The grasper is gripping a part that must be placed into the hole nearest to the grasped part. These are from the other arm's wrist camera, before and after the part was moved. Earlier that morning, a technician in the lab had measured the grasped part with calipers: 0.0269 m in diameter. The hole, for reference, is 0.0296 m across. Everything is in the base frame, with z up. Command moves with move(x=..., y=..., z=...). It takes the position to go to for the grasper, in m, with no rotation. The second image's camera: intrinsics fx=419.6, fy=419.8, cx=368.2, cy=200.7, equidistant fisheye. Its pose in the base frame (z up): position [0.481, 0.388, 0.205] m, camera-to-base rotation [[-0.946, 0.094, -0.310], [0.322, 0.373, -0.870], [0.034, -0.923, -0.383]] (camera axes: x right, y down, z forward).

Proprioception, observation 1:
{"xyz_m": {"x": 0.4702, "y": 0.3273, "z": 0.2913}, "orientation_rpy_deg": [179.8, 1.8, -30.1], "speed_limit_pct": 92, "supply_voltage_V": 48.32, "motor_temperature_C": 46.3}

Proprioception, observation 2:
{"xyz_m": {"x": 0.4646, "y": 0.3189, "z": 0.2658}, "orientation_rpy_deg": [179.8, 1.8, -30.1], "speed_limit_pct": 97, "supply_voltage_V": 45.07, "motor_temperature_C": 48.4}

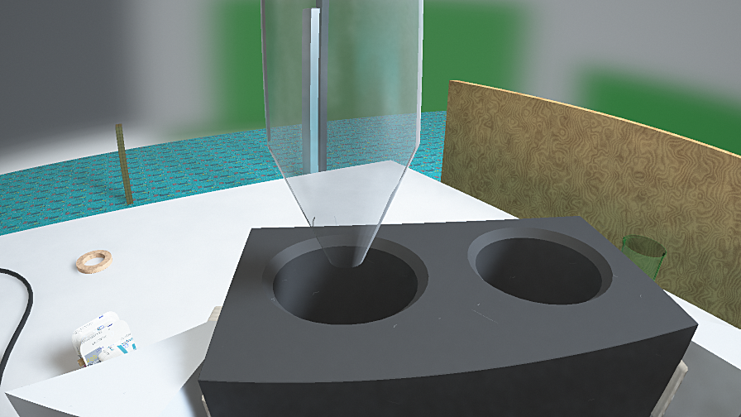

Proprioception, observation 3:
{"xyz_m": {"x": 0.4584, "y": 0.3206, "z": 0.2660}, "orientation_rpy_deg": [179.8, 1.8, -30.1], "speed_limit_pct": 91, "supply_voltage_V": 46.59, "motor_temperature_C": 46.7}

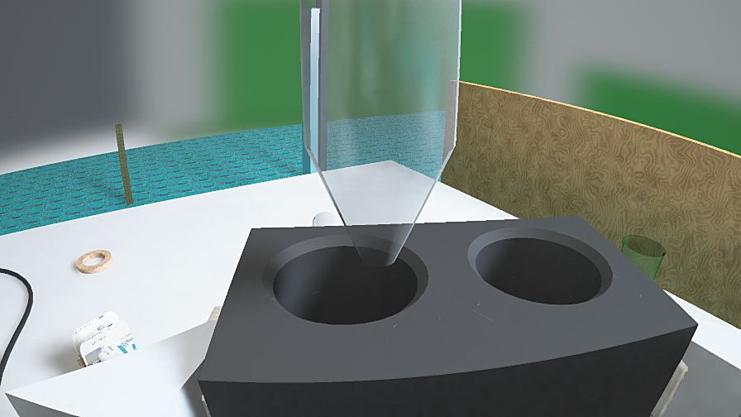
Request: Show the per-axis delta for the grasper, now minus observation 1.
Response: {"x": -0.0118, "y": -0.0067, "z": -0.0253}
